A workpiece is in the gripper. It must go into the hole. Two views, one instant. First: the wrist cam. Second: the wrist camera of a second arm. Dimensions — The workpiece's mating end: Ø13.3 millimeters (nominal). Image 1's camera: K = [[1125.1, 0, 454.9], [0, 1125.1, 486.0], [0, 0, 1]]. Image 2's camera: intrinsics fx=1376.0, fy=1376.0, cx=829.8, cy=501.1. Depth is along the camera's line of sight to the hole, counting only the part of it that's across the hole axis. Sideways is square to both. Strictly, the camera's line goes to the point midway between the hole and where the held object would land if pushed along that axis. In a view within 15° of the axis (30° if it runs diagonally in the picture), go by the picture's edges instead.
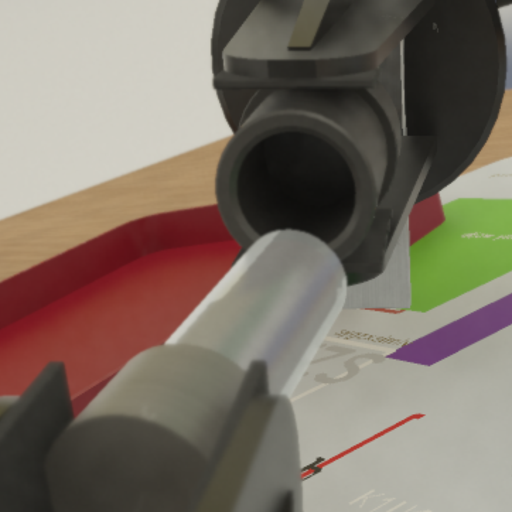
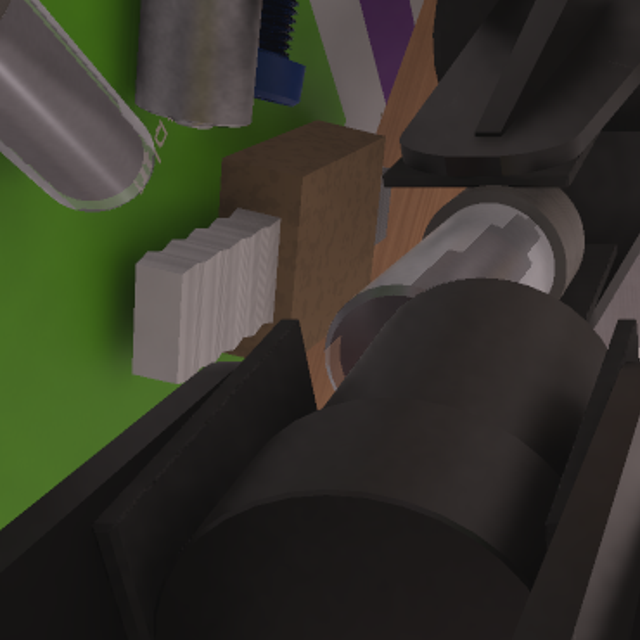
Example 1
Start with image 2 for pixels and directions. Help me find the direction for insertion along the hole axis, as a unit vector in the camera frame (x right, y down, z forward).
[0.00, 0.49, -0.87]

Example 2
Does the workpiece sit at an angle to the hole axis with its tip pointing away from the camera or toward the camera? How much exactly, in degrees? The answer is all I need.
toward, 7.1°

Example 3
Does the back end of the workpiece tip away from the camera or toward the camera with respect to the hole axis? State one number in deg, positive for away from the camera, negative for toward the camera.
7.1

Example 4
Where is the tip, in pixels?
(402, 365)

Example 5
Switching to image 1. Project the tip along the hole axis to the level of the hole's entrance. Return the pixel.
(301, 265)

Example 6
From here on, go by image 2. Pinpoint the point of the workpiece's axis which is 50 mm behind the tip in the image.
(511, 244)

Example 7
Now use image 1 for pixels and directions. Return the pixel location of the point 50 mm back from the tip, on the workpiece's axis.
(151, 477)

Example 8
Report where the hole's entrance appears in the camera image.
(295, 194)

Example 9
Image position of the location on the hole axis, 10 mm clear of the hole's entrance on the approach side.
(284, 215)

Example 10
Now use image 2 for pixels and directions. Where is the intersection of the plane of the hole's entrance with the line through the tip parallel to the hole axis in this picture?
(382, 395)

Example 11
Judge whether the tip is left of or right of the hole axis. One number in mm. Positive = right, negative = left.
-7.7

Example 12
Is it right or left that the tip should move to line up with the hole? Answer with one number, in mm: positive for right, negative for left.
7.7

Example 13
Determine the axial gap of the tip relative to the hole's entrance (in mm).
5.8 mm

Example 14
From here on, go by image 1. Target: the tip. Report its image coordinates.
(296, 279)

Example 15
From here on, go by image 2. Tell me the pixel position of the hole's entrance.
(498, 396)
